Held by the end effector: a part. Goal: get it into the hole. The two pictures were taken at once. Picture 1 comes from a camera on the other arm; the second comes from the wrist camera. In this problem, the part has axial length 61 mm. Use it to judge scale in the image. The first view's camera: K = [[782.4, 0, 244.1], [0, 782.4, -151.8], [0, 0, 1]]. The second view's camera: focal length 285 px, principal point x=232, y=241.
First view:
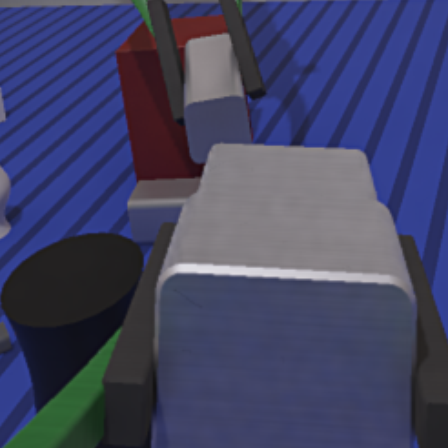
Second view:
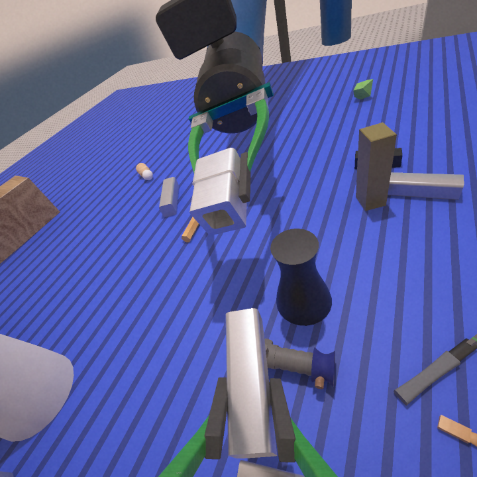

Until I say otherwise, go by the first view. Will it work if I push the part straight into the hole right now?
No. Tilt the part's rear end 8° to the right and 4° further from the camera, pivoting on its tip. Roll it 10° anticlockwise, as seen from its rear end. Shift the part 19 mm to the right and 7 mm nearer to the camera. Then push it straight in.
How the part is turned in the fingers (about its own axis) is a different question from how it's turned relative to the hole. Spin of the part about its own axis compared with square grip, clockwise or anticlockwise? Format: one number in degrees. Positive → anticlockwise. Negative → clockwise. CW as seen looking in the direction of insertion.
+12
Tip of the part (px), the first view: x=218, y=129
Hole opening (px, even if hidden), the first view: x=286, y=226
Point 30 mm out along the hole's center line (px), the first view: x=287, y=169
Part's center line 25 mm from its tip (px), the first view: x=215, y=97
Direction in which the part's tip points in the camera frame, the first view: [0.07, 0.05, -1.00]
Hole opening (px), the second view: x=218, y=219
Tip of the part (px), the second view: x=244, y=317
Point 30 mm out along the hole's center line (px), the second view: x=214, y=256
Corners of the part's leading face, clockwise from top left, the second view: x=224, y=312, x=257, y=307, x=263, y=322, x=232, y=326
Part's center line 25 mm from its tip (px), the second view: x=247, y=364
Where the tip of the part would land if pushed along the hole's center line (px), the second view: x=247, y=217
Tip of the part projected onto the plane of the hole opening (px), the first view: x=183, y=245
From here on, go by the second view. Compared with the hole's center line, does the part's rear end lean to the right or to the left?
Right
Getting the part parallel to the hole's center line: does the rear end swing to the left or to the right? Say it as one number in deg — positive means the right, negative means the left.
-4
